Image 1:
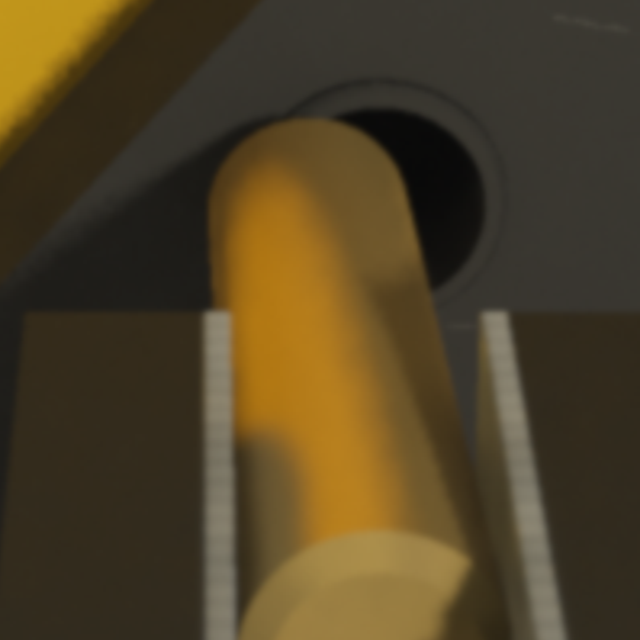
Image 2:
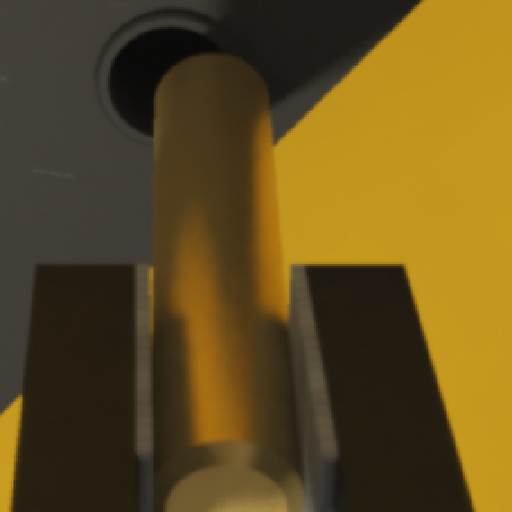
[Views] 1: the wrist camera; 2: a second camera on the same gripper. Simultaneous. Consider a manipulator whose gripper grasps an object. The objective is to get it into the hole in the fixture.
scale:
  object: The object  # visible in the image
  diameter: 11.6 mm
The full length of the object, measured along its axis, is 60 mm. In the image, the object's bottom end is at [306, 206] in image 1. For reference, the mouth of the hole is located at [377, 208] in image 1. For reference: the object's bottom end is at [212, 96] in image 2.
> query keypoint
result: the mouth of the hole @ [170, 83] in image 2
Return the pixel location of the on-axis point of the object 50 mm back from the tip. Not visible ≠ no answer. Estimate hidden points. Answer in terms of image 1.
[362, 570]
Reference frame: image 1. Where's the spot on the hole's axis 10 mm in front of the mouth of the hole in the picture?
[387, 279]
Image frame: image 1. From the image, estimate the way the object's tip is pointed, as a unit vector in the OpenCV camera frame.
[-0.02, -0.27, 0.96]
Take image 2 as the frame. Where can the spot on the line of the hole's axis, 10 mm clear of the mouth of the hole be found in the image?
[171, 127]
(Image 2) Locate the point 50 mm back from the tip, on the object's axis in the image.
[223, 422]
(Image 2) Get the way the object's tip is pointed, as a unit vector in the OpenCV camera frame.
[0.02, -0.52, 0.85]
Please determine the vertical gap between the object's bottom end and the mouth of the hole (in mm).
1 mm
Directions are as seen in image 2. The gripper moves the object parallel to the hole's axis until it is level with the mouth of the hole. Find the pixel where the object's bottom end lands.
[211, 90]
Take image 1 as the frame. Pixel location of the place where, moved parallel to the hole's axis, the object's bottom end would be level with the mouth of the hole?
[305, 196]
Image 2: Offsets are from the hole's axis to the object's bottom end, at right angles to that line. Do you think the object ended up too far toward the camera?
No
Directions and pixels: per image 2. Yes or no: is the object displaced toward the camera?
No
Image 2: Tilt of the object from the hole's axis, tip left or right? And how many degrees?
right, 1°
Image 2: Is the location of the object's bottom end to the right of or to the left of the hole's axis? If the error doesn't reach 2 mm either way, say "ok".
right
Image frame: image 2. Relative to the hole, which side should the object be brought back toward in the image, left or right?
Left
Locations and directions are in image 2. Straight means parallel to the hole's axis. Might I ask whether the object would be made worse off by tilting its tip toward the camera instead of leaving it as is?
Yes
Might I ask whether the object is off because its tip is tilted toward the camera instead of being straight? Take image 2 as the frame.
Yes
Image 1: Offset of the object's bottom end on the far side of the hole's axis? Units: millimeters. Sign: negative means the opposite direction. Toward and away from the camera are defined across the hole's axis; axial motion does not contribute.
-1
